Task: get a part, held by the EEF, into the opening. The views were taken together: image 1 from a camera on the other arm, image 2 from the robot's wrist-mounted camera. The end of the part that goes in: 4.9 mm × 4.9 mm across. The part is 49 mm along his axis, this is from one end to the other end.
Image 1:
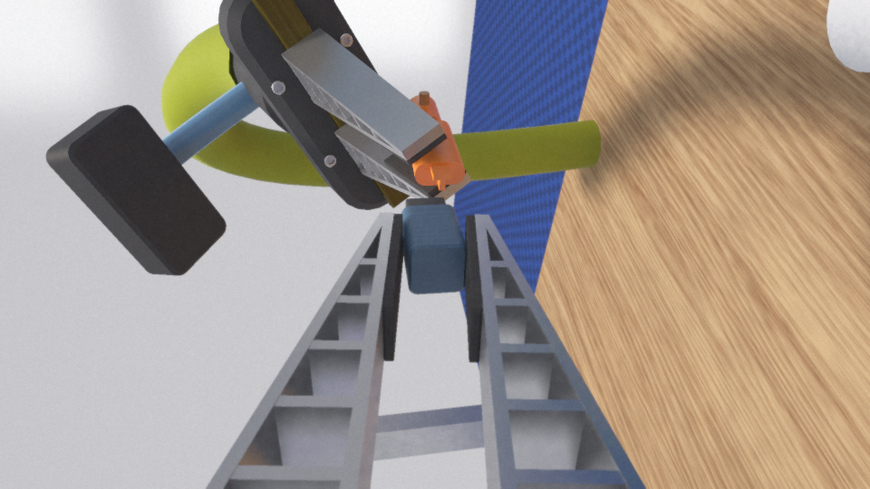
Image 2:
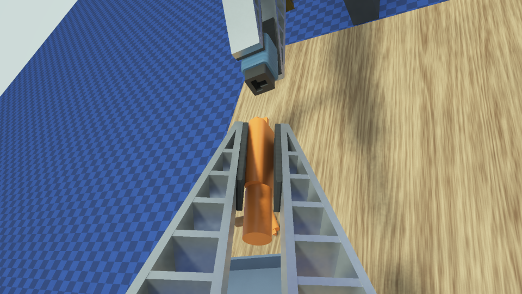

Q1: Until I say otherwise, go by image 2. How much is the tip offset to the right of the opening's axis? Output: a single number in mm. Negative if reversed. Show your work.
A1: Tip at [262, 119], opening at [259, 84]
Gap along the axis ≈ 12.8 mm
Pushed straight in, it lands at [262, 96]
Its miss has a component of 2.2 px right
Scale that way ≈ 2.51 px/mm
Offset = 2.2 / 2.51 = 0.9 mm
Answer: 0.9
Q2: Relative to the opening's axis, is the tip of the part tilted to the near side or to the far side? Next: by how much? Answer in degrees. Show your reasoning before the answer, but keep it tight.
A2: If it were straight, the part would be seen about 47° from end-on
It's seen about 49° from end-on
Its rear end leans 49 - 47 = 2° to the far side, so its tip points to the near side
Answer: 2 deg to the near side
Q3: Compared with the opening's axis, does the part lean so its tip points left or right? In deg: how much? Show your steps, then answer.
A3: Tip at [262, 119]
30 mm back along its center line: [259, 186]
If it were straight, that would be at [262, 185]
The difference has a component of 3.1 px left
At about 2.97 px/mm, that's 3.1 / 2.97 = 1.0 mm
Its rear end leans asin(1.0 / 30) = 2° that way, so its tip points right
Answer: 2 deg right
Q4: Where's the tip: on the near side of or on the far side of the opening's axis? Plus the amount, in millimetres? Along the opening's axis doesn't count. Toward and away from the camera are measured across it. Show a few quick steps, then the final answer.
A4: Image 2: tip at [262, 119], opening at [259, 84]
Image 1: tip at [442, 182], opening at [424, 215]
Let g be the gap along the axis, d the offset away from image 2's camera, and s the offset to the right in image 2
s ≈ 0.9 mm
In image 2 it looks 13.2 mm out along the axis: 0.68 g + 0.74 d = 13.2
In image 1 it looks 6.2 mm across the axis (right is positive): 0.97 d + 0.26 s = 6.2
Solving: g = 12.7 mm, d = 6.2 mm
Answer: 6.2 mm to the far side
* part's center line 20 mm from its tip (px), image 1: [432, 148]
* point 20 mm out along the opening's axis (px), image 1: [416, 178]
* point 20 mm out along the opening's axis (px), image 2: [259, 122]
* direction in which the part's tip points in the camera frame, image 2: [0.02, -0.79, 0.62]
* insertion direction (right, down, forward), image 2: [-0.01, -0.78, 0.63]
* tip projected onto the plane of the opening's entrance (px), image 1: [449, 206]
